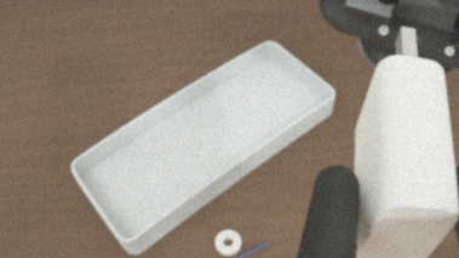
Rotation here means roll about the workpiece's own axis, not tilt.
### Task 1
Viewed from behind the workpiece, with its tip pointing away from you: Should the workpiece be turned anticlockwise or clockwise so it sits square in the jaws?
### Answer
Anticlockwise

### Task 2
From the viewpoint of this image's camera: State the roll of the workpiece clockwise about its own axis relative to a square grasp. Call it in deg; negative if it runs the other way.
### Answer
13.8

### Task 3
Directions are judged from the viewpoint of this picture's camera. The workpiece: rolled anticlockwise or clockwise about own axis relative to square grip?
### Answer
Clockwise
